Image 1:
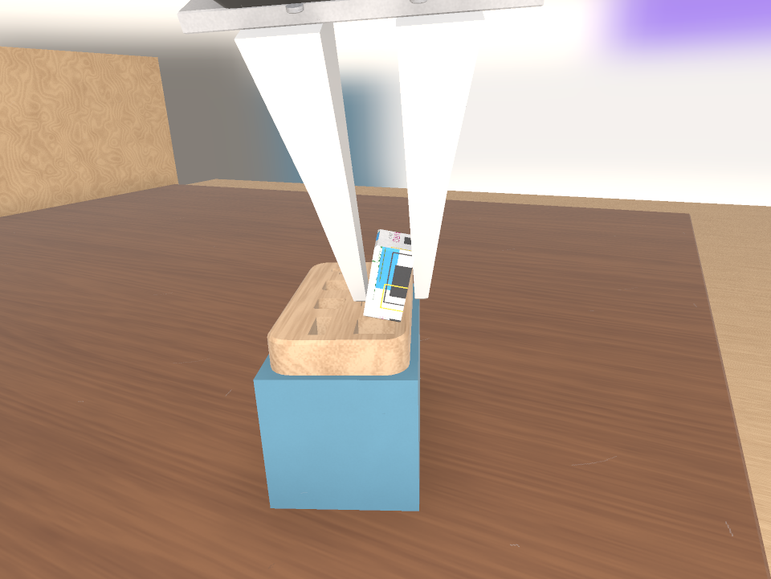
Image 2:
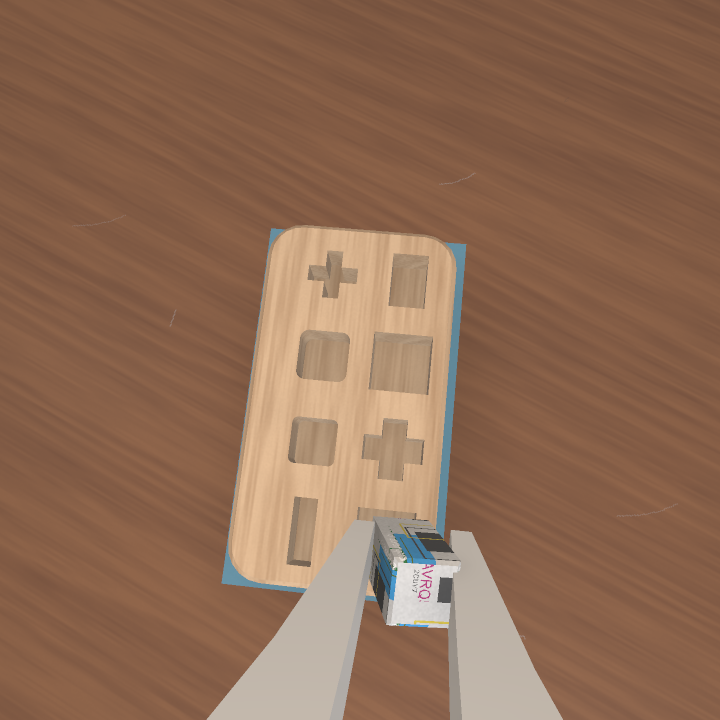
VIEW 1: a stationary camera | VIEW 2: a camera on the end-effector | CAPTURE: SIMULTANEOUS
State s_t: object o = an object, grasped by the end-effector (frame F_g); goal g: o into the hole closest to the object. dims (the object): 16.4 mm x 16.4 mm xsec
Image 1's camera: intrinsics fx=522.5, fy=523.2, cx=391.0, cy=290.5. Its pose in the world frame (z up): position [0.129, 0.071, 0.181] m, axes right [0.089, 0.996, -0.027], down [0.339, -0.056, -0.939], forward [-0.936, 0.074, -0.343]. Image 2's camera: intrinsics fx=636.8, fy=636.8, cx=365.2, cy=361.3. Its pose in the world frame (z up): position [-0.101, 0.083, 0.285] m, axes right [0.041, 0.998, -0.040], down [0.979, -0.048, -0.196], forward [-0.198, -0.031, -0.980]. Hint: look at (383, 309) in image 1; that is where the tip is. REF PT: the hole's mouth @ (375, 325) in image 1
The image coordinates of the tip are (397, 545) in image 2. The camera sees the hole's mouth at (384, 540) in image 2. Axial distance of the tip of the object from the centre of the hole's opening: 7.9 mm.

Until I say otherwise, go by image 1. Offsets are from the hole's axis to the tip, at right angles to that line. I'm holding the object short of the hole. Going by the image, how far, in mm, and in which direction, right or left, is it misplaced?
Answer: 3.8 mm, right
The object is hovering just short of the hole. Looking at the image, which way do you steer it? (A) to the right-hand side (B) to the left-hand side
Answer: B
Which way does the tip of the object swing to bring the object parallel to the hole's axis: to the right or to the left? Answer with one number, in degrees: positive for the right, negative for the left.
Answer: 10
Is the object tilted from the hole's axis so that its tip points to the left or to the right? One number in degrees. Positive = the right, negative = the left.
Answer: -10
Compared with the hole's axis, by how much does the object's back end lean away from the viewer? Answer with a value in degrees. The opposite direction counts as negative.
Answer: -14
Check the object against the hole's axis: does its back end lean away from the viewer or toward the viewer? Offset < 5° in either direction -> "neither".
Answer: toward
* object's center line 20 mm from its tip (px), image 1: (390, 271)
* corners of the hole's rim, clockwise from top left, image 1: (357, 317), (396, 317), (394, 333), (353, 333)
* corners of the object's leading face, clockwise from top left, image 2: (375, 518), (424, 522), (418, 571), (369, 568)
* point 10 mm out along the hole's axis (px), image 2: (383, 543)
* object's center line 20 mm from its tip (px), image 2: (411, 570)
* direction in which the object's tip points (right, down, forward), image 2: [-0.14, -0.05, 0.99]
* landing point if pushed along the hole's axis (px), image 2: (396, 542)
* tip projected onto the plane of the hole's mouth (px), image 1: (383, 325)
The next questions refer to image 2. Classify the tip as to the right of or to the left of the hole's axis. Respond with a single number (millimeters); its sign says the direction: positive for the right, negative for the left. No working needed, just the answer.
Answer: 3.8
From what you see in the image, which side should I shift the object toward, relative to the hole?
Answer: The left
